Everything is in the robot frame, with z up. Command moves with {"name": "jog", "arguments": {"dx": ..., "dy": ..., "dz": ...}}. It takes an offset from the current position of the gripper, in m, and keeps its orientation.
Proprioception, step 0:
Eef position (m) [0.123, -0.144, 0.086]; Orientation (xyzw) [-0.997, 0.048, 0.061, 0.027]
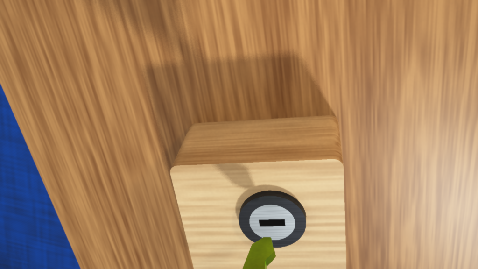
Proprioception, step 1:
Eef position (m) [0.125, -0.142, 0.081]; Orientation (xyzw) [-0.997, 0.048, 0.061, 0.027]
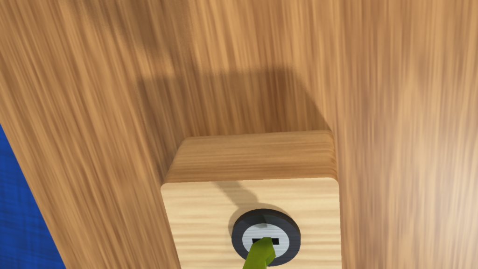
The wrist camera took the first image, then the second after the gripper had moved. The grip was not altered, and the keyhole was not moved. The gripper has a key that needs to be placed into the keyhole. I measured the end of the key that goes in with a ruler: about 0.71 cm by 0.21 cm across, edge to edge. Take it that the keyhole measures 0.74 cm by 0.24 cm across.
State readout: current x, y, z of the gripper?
[0.125, -0.142, 0.081]
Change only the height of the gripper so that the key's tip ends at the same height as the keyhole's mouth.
{"name": "jog", "arguments": {"dx": 0.000, "dy": 0.000, "dz": -0.003}}
